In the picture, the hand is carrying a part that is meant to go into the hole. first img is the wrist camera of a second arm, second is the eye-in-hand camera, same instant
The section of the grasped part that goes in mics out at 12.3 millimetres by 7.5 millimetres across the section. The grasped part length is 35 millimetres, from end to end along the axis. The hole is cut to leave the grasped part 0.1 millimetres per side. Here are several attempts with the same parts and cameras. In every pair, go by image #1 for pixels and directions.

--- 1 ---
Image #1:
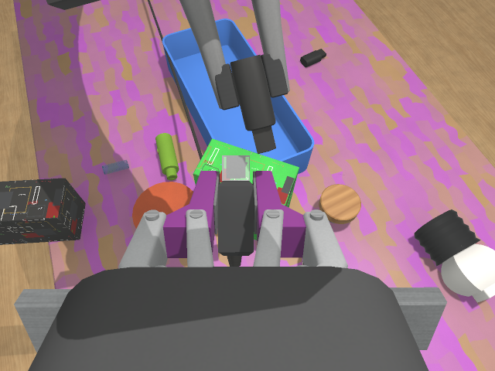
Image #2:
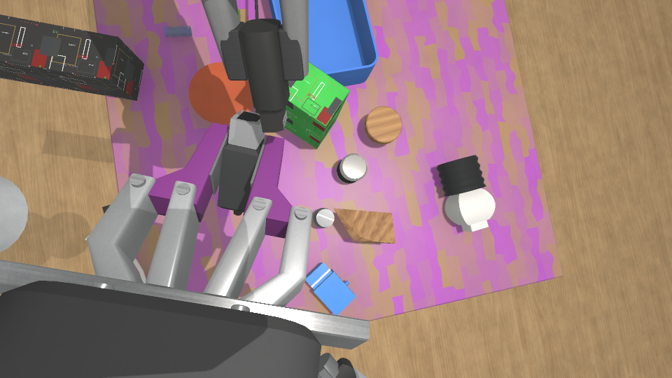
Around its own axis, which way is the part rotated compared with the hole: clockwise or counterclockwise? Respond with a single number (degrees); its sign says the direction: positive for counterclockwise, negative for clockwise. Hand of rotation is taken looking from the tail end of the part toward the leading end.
-1
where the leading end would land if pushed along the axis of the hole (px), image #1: [265, 155]

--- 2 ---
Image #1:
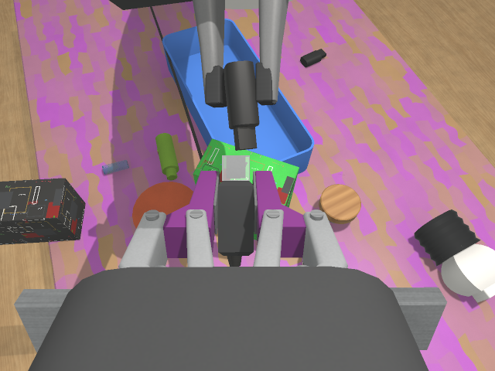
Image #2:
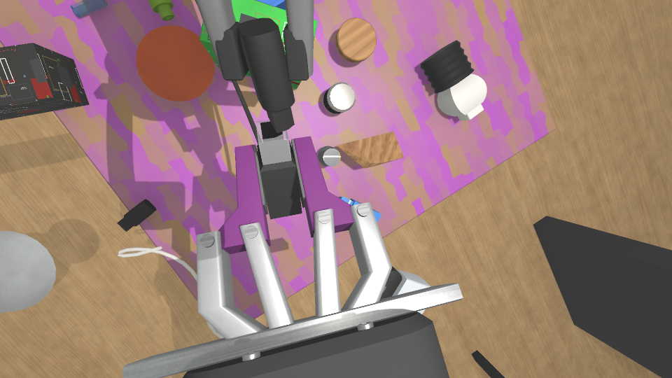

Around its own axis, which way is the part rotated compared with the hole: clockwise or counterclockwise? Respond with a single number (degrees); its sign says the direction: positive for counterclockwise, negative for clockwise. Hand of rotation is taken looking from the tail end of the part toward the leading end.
9
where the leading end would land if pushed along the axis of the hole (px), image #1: [246, 156]
